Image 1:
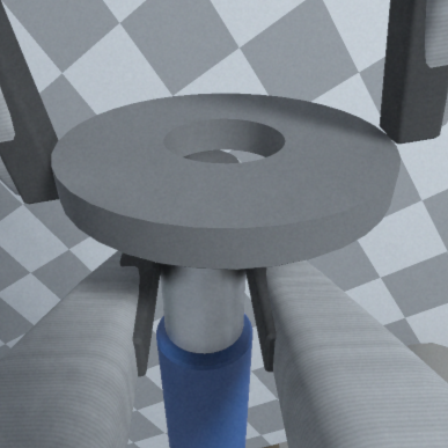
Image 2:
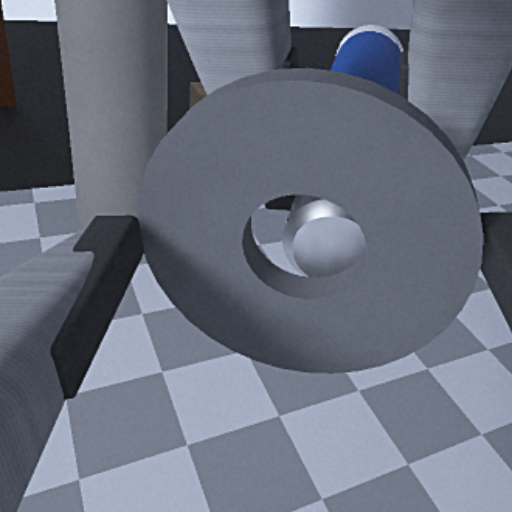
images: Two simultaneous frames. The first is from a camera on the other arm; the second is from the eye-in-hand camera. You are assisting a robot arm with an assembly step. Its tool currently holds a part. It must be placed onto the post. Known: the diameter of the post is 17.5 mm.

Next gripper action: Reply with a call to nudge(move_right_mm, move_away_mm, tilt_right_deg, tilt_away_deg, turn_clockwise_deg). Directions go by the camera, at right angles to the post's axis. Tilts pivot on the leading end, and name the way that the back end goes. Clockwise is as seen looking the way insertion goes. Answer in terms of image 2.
nudge(4.5, 3.3, 0, 0, 0)
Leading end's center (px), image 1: (223, 172)
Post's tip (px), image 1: (200, 163)
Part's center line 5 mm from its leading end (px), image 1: (224, 143)
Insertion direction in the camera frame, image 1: [0.01, 0.83, 0.56]
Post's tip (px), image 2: (333, 251)
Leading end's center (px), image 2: (309, 229)
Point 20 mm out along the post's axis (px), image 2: (316, 338)
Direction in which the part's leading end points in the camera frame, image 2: [0.14, -0.51, 0.85]
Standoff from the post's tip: 0.2 mm
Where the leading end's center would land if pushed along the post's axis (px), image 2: (309, 229)
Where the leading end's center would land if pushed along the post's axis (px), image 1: (223, 172)
